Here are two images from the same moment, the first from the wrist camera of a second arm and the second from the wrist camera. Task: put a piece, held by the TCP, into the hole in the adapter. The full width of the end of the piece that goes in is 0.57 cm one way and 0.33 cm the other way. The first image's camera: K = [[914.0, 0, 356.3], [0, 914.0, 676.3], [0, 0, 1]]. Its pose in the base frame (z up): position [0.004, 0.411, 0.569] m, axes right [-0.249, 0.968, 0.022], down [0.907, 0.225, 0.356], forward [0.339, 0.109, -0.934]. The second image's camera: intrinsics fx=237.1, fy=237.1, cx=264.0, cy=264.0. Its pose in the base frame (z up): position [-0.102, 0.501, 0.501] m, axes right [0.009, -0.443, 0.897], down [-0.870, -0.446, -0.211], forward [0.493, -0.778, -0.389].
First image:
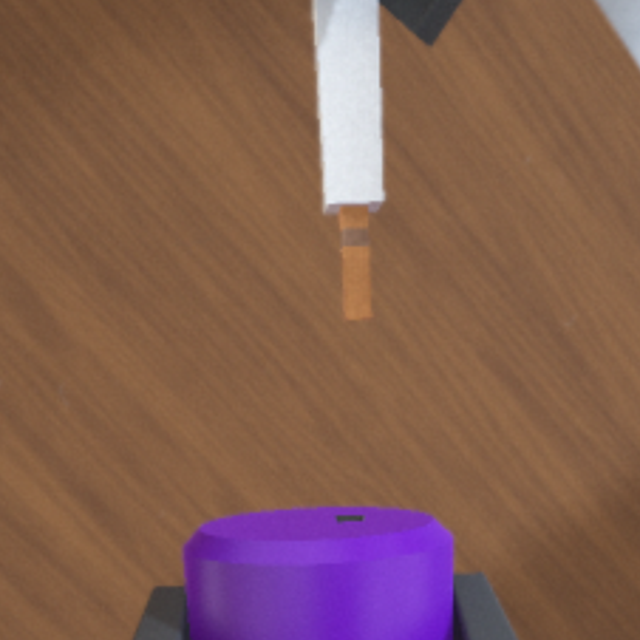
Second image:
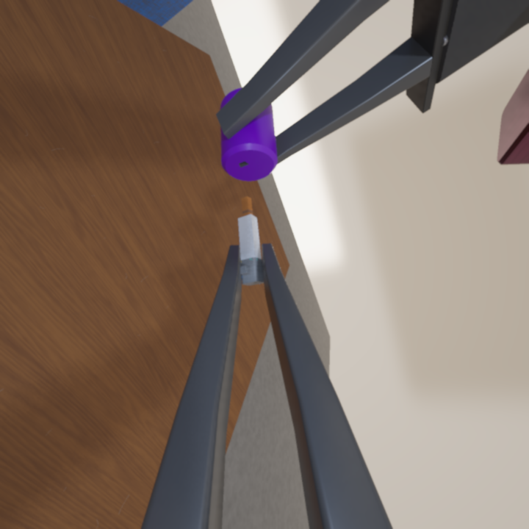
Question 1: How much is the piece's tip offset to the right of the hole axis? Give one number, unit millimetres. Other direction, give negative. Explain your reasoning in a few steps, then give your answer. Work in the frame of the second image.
Tip at [245, 198], hole at [243, 164]
Gap along the axis ≈ 25.2 mm
Pushed straight in, it lands at [243, 161]
Its miss has a component of 0.8 px right
Scale that way ≈ 1.6 px/mm
Offset = 0.8 / 1.6 = 0.5 mm
=> +0.5
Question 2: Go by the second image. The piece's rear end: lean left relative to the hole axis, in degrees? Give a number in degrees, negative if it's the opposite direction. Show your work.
Tip at [245, 198]
50 mm back along its center line: [253, 280]
If it were straight, that would be at [249, 280]
The difference has a component of 3.3 px right
At about 1.82 px/mm, that's 3.3 / 1.82 = 1.8 mm
Its rear end leans asin(1.8 / 50) = 2° that way, so its tip points left
=> -2
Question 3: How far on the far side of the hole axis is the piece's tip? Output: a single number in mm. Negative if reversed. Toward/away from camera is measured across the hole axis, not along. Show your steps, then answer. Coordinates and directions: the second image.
The second image: tip at [245, 198], hole at [243, 164]
The first image: tip at [357, 320], hole at [350, 518]
Let g be the gap along the axis, d the offset away from the second image's camera, and s the offset to the right in the second image
s ≈ 0.5 mm
In the second image it looks 18.9 mm out along the axis: 0.8 g + 0.59 d = 18.9
In the first image it looks 1.8 mm across the axis (right is positive): -0.88 d - 0.47 s = 1.8
Solving: g = 25.3 mm, d = -2.3 mm
=> -2.3
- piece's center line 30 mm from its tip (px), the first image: [345, 42]
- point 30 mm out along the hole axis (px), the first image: [342, 280]
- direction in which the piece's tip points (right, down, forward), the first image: [0.05, 0.94, 0.33]
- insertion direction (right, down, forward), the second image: [-0.06, -0.97, 0.23]
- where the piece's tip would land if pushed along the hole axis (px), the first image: [364, 519]
